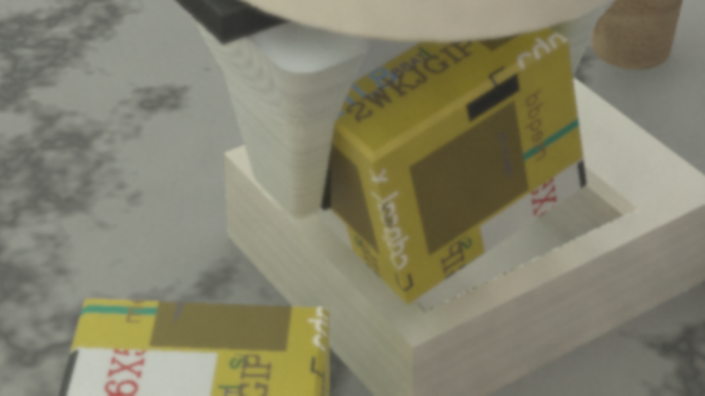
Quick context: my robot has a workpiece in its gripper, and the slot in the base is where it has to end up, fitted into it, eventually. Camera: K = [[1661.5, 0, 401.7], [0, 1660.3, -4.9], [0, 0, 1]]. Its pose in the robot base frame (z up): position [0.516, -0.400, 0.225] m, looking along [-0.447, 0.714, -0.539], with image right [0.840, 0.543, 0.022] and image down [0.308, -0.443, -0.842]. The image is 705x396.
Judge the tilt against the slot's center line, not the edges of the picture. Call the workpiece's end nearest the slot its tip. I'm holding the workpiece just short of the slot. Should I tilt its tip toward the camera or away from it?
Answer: Toward the camera.
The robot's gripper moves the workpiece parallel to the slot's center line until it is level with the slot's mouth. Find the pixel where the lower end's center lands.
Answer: [431, 232]
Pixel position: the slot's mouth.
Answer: [454, 186]
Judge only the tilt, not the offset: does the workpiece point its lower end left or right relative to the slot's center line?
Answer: Right
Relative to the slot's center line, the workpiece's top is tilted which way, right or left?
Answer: Left
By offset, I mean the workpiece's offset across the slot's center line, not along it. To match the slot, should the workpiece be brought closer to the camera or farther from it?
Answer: Farther
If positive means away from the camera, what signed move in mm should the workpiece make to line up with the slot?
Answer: +14 mm
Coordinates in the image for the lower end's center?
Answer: [433, 187]
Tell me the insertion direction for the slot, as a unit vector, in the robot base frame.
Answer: [0.00, 0.00, -1.00]
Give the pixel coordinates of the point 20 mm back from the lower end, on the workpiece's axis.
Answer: [416, 109]
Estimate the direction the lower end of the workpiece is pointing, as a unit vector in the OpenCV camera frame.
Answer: [0.16, 0.76, 0.63]
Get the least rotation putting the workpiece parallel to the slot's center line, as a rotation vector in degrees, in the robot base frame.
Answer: [-11, 5, 0]
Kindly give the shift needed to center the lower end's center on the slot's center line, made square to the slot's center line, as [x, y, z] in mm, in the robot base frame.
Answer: [-3.5, 14.1, 0.0]
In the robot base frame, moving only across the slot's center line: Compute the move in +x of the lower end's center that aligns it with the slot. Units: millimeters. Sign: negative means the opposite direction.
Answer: -4
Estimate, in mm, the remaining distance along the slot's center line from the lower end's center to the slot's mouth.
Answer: 11 mm
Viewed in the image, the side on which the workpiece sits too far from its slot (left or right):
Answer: Left
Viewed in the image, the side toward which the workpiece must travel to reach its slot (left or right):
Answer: Right
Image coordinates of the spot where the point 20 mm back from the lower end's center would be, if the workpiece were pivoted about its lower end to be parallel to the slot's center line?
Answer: [436, 99]
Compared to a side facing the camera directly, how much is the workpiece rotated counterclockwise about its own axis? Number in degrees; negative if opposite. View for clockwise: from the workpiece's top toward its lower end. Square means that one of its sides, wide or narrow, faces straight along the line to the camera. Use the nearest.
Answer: 28
